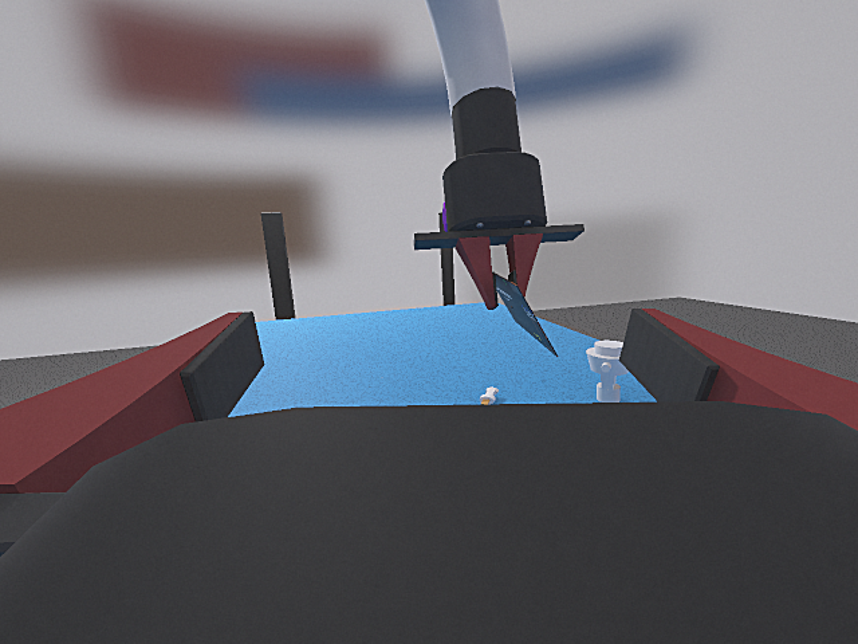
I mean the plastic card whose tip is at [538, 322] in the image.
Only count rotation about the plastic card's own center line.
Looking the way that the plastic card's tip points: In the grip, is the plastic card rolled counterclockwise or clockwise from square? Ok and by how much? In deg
30° clockwise
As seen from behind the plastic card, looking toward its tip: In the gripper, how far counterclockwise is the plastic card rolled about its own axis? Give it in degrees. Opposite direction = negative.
-30
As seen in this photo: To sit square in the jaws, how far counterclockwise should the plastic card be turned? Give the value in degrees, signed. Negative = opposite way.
-30
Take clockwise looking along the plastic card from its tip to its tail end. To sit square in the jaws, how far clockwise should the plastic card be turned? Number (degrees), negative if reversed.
30
